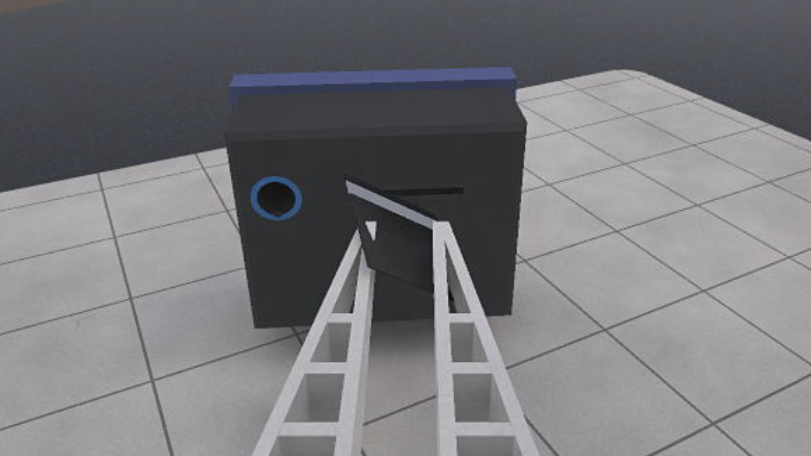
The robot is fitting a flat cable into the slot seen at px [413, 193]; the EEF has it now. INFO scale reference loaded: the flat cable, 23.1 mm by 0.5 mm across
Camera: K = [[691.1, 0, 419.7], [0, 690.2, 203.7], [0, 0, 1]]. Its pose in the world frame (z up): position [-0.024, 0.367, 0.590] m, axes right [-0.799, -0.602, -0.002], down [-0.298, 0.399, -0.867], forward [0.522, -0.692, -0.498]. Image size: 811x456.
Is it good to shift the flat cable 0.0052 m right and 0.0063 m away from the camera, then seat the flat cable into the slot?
Not yet. Swing the flat cable's back end 7° left and 3° away from the camera, pivoting on its tip. Roll it 31° counterclockwise, as seen from its back end. Then make that move, and slide it straight in.
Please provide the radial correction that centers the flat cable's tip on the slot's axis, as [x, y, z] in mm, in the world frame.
[-4.3, -3.8, -5.8]
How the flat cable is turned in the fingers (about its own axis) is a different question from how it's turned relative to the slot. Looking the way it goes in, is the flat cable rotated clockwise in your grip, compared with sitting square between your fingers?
Yes
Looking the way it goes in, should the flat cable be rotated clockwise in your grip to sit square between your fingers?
No
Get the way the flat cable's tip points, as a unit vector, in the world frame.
[0.74, -0.66, -0.07]
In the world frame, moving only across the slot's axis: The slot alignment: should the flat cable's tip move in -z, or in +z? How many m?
-z, 0.0058 m
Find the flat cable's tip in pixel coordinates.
x=390, y=195
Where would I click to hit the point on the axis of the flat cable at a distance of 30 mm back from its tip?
x=416, y=263
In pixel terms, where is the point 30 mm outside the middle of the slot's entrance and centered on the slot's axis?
x=423, y=264
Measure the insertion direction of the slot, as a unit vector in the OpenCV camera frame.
[-0.08, -0.50, 0.86]
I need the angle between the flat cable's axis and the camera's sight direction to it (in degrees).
26°
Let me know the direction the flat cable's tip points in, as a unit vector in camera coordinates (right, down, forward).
[-0.20, -0.42, 0.88]
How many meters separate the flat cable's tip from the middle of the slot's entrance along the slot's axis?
0.0111 m
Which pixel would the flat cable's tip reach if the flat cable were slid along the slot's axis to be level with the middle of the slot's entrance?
x=388, y=172
